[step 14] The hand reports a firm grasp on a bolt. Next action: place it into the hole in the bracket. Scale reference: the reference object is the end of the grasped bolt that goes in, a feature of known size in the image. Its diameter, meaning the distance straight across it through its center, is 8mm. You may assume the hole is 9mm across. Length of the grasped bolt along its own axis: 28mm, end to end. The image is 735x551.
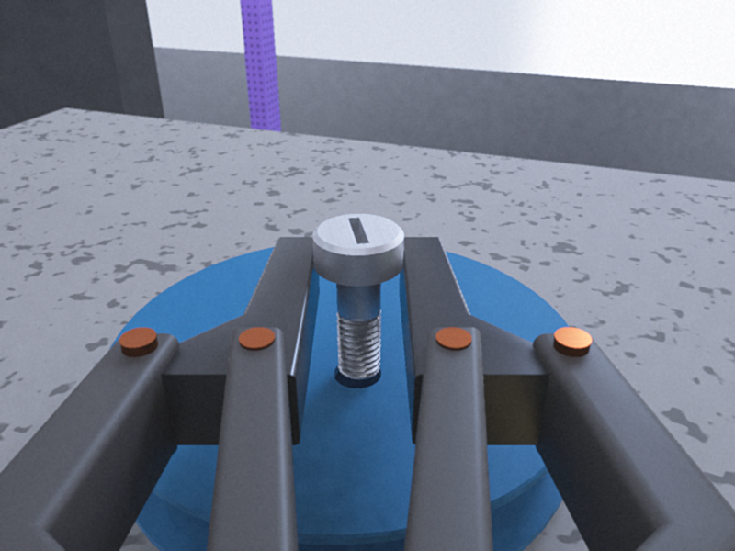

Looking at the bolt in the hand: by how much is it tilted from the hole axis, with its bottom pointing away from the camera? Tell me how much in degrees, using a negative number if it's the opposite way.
0
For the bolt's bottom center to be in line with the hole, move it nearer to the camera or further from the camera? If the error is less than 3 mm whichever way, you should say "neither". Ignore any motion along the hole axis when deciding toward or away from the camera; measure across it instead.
neither
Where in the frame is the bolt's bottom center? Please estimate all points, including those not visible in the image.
[359, 367]
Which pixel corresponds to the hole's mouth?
[357, 373]
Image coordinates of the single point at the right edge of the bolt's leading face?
[379, 367]
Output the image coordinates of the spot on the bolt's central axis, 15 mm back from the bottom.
[358, 298]
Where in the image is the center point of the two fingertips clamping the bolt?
[359, 266]
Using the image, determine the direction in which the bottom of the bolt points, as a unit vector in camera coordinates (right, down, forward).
[0.00, 0.87, 0.48]
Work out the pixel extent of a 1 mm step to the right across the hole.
5.3
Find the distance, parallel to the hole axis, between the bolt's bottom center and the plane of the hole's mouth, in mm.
1 mm
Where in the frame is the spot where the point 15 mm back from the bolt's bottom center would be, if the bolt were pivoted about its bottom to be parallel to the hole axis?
[358, 299]
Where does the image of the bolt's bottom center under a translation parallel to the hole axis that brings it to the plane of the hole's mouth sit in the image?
[359, 372]
